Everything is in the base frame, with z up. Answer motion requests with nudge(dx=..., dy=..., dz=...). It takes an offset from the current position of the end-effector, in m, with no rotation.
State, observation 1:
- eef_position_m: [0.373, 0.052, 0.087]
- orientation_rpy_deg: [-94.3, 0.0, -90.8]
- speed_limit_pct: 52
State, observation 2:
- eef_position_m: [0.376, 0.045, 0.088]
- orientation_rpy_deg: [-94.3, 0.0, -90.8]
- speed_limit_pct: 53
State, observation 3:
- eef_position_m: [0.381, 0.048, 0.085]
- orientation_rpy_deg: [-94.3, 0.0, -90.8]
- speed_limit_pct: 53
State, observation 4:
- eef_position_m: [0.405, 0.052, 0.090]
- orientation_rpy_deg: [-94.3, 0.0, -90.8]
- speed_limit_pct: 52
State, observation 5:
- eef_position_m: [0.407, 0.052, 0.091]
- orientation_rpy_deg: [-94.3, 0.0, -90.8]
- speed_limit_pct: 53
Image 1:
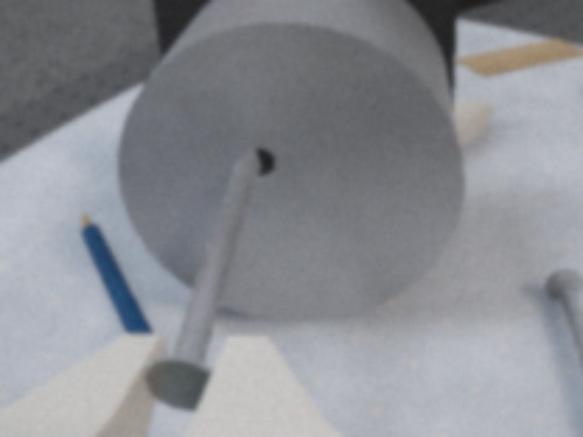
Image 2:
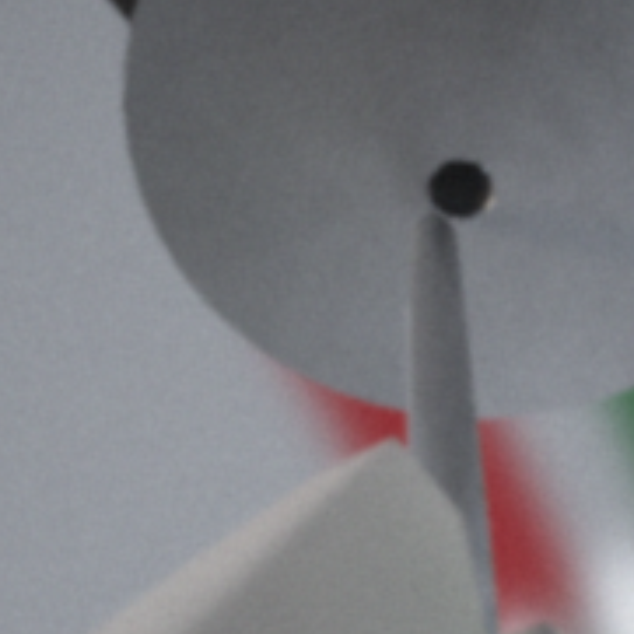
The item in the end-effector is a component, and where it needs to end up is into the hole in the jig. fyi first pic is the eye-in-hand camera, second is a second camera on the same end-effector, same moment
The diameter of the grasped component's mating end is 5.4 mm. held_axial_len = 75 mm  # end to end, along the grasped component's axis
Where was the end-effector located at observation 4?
[0.405, 0.052, 0.090]

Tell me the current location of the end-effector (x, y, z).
[0.407, 0.052, 0.091]
